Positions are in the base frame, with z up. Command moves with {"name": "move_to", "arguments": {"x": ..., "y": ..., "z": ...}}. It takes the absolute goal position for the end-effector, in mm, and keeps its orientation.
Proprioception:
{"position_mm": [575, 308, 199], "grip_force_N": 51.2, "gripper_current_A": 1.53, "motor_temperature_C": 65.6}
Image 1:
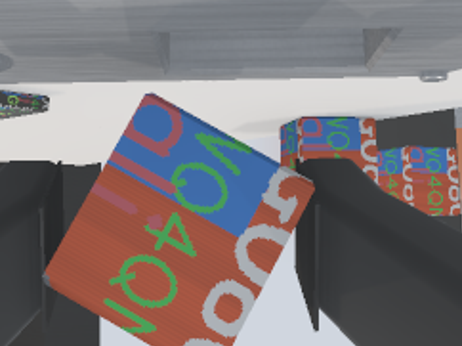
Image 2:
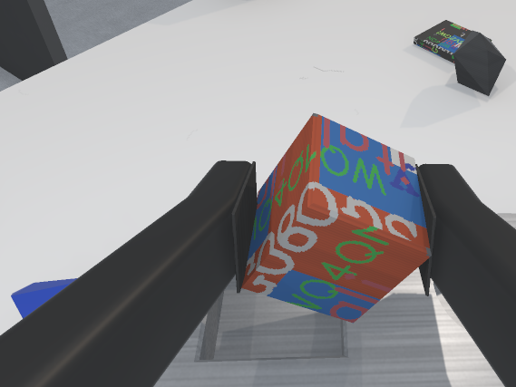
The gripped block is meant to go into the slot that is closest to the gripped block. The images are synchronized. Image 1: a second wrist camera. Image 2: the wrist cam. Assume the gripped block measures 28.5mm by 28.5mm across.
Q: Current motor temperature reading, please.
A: 65.6 C
